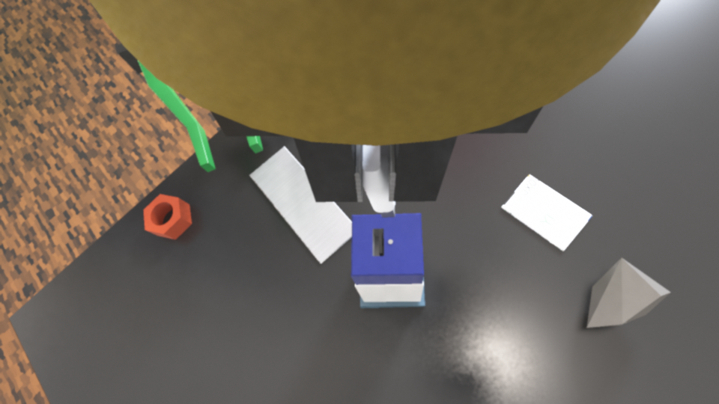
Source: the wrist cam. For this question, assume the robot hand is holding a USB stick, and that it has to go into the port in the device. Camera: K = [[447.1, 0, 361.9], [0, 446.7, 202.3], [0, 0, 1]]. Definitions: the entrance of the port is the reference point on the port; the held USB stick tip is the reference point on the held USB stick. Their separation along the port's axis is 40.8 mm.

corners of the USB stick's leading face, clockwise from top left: (381, 185), (394, 185), (395, 217), (382, 218)
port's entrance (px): (378, 242)
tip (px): (388, 201)
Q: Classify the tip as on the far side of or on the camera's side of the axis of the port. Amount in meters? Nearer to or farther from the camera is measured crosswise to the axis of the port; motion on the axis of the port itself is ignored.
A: far side, 0.0021 m
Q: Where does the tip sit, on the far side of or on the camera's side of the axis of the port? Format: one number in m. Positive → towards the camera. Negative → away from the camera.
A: -0.0021
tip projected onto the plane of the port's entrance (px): (391, 235)
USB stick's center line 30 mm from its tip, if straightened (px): (384, 163)
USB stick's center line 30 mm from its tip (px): (375, 164)
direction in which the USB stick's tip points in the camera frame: [0.17, 0.35, 0.92]
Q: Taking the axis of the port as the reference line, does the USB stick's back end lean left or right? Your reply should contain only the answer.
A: left
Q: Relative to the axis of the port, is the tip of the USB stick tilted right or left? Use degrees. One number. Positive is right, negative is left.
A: +5
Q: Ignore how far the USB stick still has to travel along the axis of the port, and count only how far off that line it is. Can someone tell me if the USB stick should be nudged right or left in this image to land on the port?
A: It should be nudged left.
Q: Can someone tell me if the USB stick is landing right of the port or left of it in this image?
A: It's landing right of it.
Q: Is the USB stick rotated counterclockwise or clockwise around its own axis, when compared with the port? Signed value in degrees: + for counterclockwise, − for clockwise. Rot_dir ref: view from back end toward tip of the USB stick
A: 0
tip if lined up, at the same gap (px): (371, 209)
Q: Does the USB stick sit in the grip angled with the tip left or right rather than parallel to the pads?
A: right
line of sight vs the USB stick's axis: 22 degrees
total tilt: 5 degrees
